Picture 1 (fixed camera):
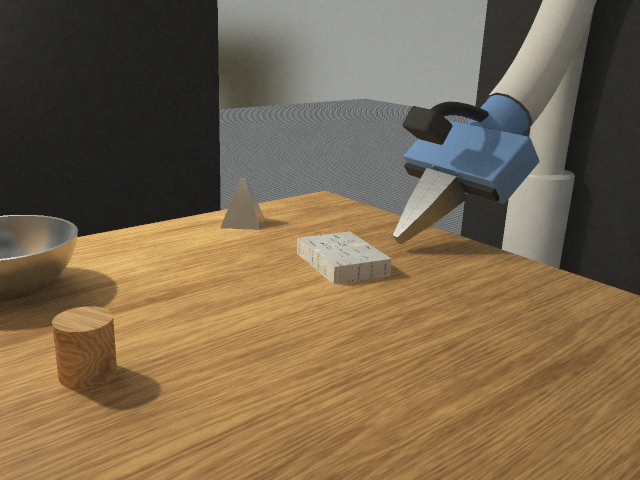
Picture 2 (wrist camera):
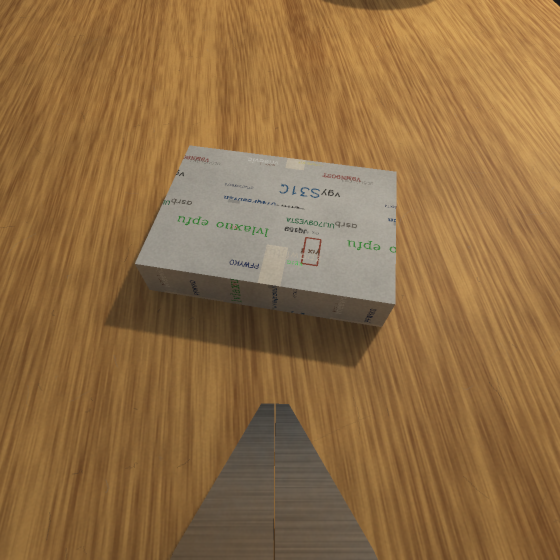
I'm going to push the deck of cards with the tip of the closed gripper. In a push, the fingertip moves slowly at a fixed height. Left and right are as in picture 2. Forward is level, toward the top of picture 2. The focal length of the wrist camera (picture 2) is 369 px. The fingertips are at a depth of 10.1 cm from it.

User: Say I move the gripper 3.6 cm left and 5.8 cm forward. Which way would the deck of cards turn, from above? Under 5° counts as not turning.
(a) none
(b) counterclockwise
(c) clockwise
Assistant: c
